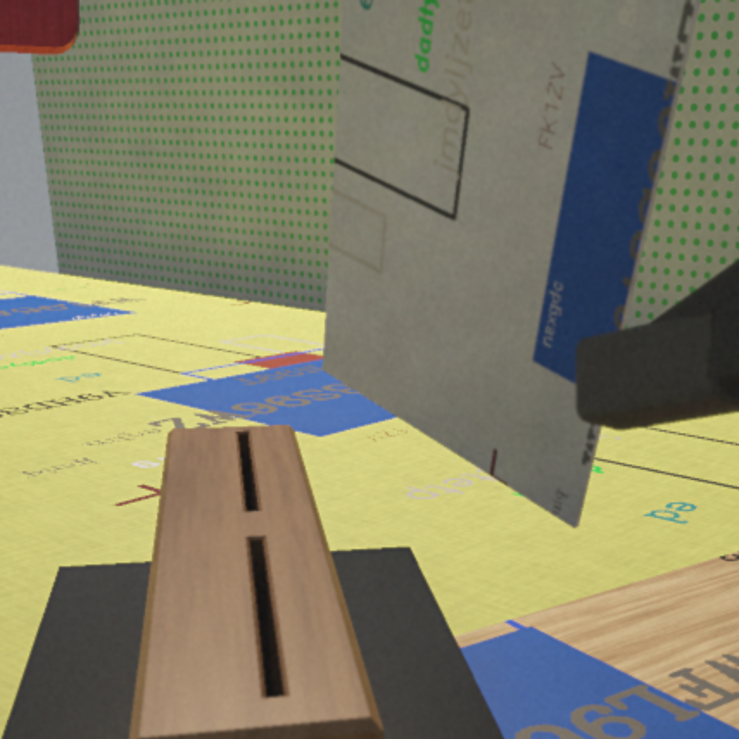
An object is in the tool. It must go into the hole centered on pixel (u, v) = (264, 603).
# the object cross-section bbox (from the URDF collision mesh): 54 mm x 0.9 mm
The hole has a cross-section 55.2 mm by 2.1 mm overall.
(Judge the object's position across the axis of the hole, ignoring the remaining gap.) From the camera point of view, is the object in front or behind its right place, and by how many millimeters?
Behind, 22 mm
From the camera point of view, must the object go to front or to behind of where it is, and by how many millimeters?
To front, 22 mm
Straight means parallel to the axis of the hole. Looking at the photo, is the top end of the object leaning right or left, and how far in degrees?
Right, 5.5°
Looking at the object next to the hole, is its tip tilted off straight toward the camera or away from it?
Its tip is tilted off away from the camera.
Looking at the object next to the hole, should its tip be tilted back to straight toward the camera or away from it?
Its tip should be tilted back toward the camera.
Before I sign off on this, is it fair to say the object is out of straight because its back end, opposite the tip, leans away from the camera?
No
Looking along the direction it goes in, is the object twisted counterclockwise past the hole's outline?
Yes.
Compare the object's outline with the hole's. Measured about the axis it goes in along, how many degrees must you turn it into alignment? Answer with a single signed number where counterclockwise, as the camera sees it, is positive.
-34.3 degrees
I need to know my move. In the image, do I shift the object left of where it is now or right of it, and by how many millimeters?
Left of it, 25 mm
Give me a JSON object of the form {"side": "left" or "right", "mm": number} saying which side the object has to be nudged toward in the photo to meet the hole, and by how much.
{"side": "left", "mm": 25}
